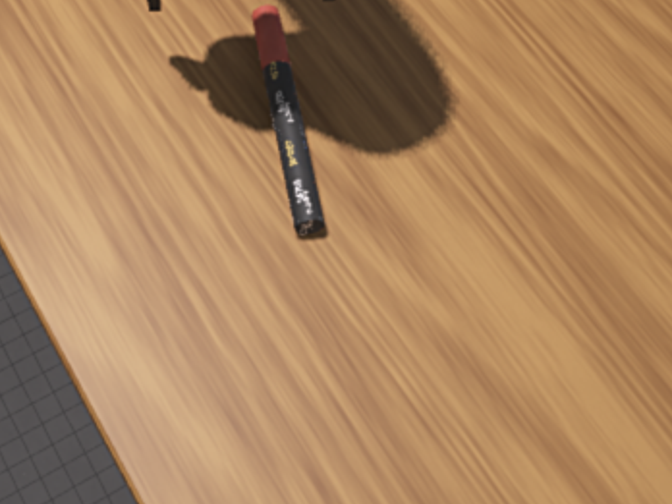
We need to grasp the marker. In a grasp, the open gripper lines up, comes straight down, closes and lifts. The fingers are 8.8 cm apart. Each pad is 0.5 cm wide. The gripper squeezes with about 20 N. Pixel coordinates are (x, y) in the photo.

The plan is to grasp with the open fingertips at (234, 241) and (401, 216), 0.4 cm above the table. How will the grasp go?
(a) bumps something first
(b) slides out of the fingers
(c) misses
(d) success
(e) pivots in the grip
d
